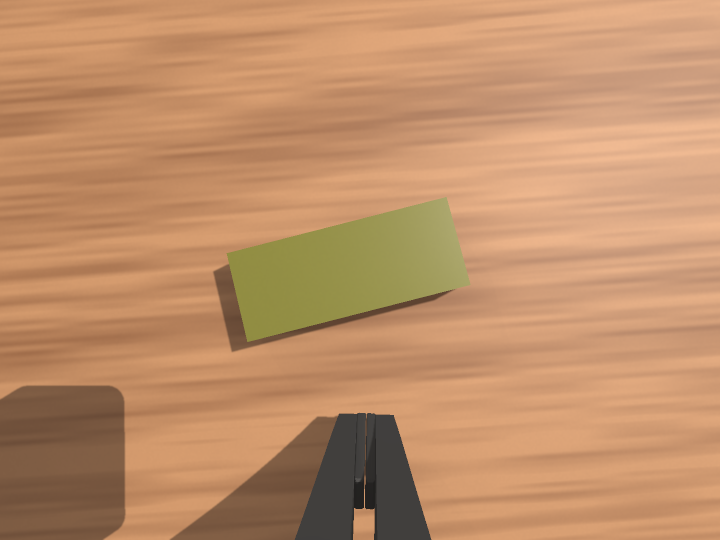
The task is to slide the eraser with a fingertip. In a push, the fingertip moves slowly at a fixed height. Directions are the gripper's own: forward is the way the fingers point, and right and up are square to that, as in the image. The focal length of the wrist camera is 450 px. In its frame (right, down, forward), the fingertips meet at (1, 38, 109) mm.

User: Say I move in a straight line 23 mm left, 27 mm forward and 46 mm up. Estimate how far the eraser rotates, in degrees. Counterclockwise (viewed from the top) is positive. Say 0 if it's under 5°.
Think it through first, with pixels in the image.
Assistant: The push goes from (366, 425) to (278, 209).
In the image, it goes mostly up.
The center of mass is at (348, 270).
The push's line passes left of the center of mass.
Pushing up, left of the center of mass, turns it clockwise.
Answer: -54

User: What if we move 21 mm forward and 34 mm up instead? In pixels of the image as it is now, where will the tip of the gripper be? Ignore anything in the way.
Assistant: (369, 262)

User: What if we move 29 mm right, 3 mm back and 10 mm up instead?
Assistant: (492, 405)

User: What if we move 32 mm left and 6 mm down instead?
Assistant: (237, 440)

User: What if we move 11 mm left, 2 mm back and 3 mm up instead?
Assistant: (319, 421)
